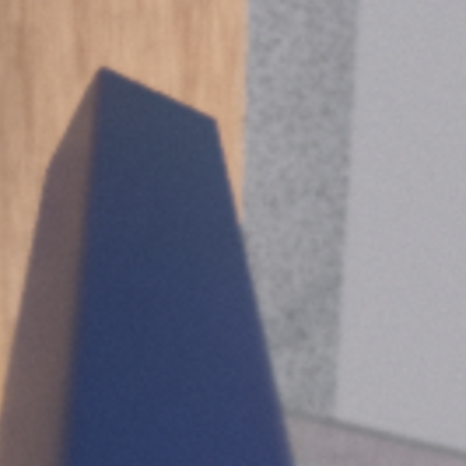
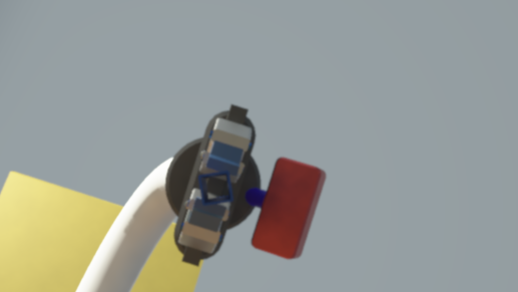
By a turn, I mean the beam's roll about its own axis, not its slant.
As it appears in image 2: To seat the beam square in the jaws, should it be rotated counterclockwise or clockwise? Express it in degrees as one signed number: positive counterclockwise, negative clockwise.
-26
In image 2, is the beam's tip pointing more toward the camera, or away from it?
toward
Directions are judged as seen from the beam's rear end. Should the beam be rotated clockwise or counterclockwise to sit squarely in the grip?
counterclockwise
